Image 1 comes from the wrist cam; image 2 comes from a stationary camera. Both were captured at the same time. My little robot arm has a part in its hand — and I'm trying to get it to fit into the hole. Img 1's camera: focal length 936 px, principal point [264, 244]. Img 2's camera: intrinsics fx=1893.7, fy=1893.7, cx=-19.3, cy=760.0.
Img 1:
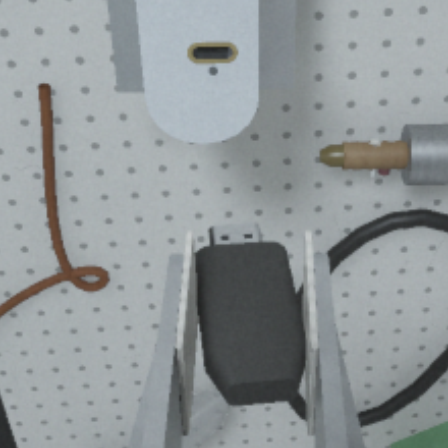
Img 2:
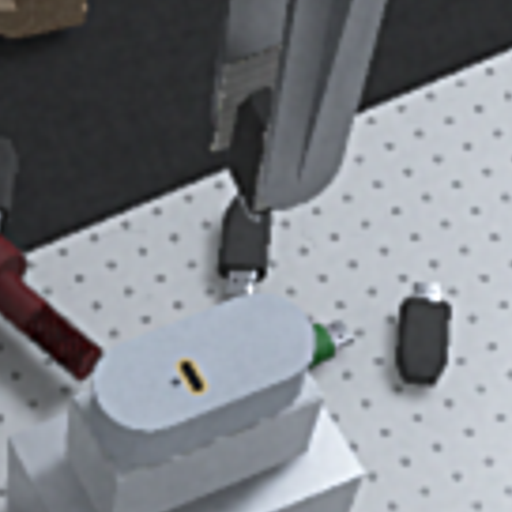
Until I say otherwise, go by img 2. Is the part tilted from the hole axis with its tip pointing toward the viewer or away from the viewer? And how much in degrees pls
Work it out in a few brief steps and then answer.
Tip at [249, 204]
30 mm back along its center line: [268, 118]
If it were straight, that would be at [271, 103]
The difference has a component of 14.2 px toward the viewer
At about 4.23 px/mm, that's 14.2 / 4.23 = 3.4 mm
Its back end leans asin(3.4 / 30) = 7° that way, so its tip points away from the viewer
Answer: Away, 7°
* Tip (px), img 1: [233, 228]
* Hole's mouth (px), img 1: [212, 52]
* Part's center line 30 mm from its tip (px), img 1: [259, 376]
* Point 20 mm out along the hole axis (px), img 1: [213, 101]
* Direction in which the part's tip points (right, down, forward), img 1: [-0.14, -0.68, 0.72]
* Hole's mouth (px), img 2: [191, 376]
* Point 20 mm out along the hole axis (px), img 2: [201, 327]
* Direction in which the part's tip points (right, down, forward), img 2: [0.02, 0.26, 0.97]
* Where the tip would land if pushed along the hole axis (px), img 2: [212, 380]
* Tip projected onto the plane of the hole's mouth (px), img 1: [226, 36]
